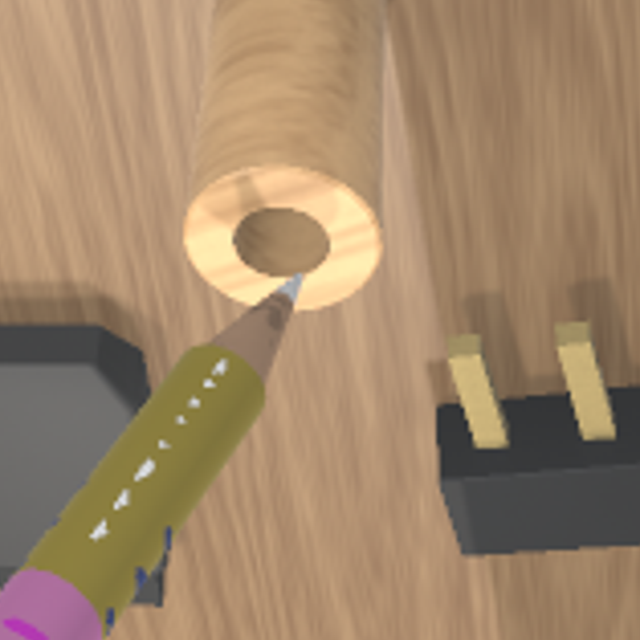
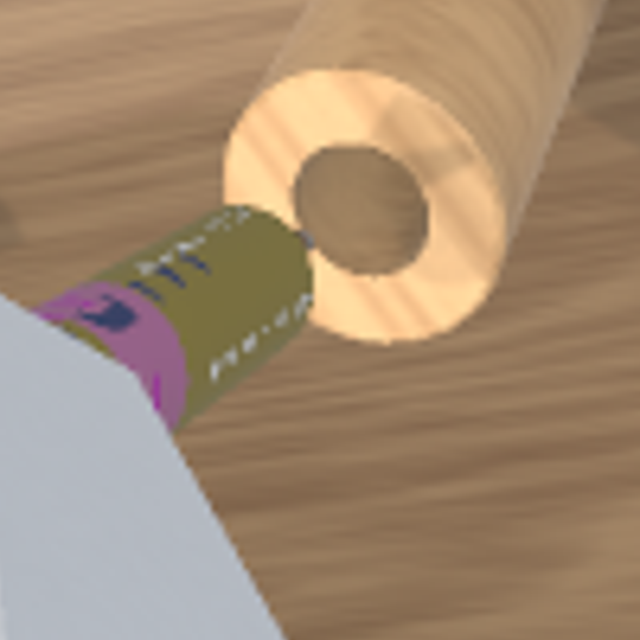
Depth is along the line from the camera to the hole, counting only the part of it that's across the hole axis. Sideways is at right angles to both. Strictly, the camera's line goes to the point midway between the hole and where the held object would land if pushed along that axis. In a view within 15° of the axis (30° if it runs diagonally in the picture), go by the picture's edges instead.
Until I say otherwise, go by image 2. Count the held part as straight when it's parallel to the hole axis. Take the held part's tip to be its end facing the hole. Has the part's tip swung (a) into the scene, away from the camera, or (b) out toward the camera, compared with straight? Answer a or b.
a
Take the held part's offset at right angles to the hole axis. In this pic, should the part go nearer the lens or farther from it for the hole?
Nearer
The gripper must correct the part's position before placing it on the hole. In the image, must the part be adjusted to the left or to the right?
To the right
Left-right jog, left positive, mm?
-2.1 mm
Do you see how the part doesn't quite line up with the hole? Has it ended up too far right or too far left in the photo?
It's ended up too far left.
